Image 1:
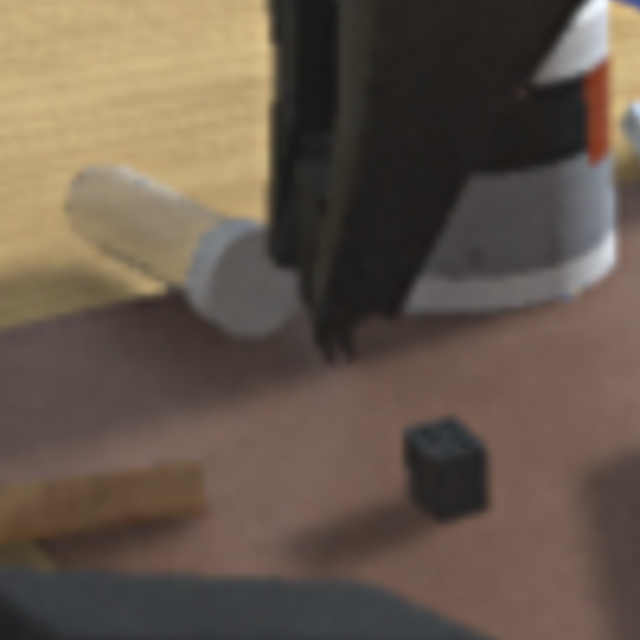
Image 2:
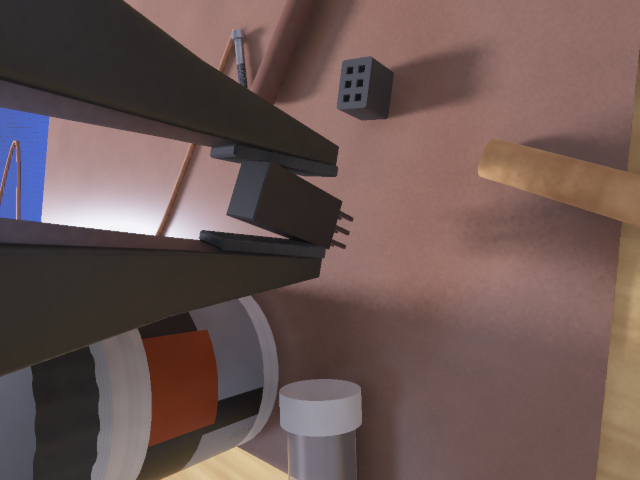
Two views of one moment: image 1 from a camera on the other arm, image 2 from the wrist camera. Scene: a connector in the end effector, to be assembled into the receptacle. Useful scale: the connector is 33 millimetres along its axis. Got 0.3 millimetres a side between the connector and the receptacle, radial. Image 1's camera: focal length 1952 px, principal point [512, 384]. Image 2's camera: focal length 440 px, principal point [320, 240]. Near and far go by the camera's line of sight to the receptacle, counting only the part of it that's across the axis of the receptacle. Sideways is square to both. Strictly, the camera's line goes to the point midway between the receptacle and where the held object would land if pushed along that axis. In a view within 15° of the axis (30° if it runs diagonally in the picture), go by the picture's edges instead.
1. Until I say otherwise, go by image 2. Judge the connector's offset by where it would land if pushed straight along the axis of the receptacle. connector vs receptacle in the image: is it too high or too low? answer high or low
low
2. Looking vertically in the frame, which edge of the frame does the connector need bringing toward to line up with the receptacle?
The top edge
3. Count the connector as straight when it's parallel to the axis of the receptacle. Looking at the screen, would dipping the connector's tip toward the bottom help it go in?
No
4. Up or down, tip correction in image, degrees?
Up 11°
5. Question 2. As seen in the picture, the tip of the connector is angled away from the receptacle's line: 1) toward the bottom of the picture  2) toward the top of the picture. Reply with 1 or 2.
1
